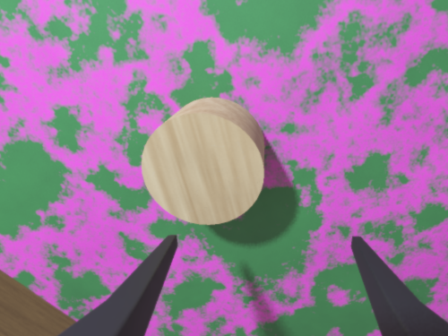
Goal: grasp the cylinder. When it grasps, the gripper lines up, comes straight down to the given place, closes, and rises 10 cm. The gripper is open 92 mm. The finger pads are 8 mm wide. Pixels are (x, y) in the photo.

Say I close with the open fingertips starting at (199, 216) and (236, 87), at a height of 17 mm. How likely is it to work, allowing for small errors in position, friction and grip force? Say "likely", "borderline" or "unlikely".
likely
